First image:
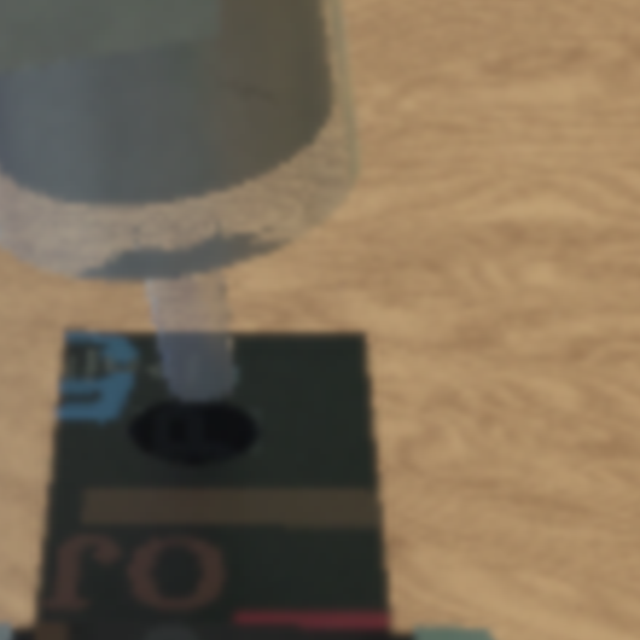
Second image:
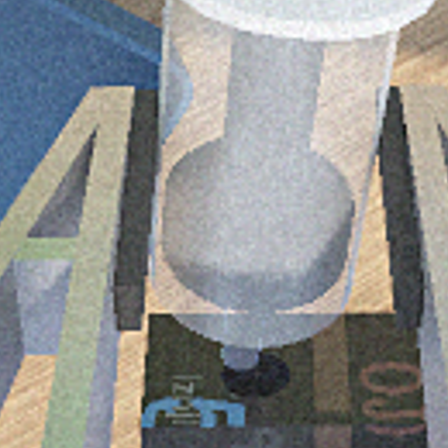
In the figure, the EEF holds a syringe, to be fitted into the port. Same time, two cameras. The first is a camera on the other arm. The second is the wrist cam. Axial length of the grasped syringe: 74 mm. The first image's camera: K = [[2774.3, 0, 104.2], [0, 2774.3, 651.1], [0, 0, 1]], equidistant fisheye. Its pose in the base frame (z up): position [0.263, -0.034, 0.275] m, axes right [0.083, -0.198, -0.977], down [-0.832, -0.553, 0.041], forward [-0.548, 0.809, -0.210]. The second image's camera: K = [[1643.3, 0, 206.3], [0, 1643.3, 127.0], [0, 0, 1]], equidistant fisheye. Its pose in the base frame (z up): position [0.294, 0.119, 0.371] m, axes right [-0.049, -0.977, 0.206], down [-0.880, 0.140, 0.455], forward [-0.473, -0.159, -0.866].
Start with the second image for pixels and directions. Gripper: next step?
Tilt the syringe's back end 5° to the left and 8° away from the viewer, pivoting on its leading end. Move the syringe 1.6 mm to the right. Then slide it straight in.
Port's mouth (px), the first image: [194, 430]
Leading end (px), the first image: [202, 382]
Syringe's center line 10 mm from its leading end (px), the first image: [177, 225]
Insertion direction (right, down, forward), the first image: [0.01, 0.82, 0.57]
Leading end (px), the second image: [240, 357]
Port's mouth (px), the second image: [255, 374]
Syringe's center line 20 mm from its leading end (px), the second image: [257, 218]
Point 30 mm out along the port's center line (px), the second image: [252, 132]
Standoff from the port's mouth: 2.1 mm
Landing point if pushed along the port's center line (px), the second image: [240, 372]
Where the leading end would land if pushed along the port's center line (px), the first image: [202, 416]
